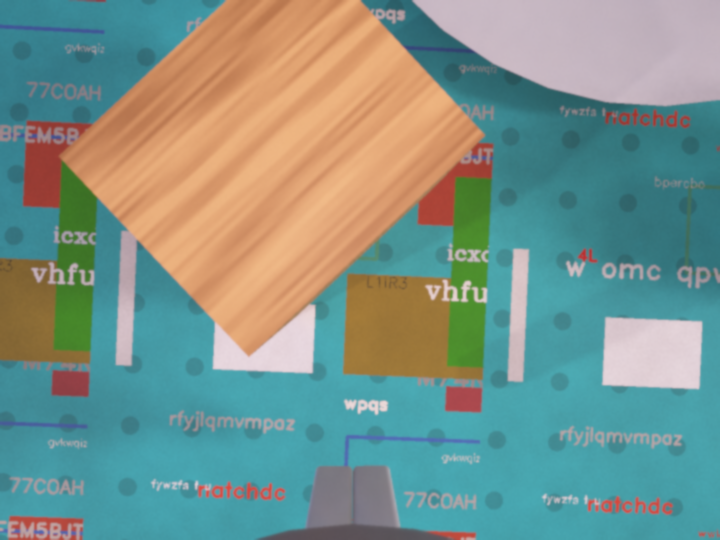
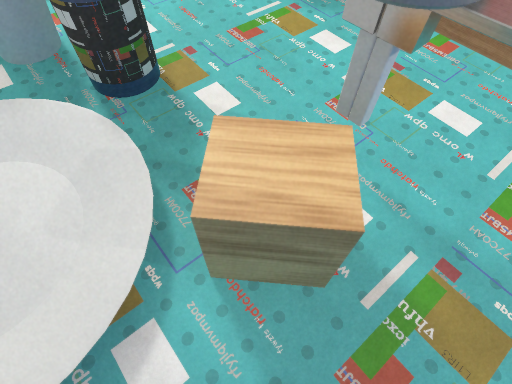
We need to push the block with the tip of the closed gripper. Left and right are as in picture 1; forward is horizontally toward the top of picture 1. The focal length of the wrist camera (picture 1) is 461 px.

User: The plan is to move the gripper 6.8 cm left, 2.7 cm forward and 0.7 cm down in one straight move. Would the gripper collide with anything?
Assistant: No.
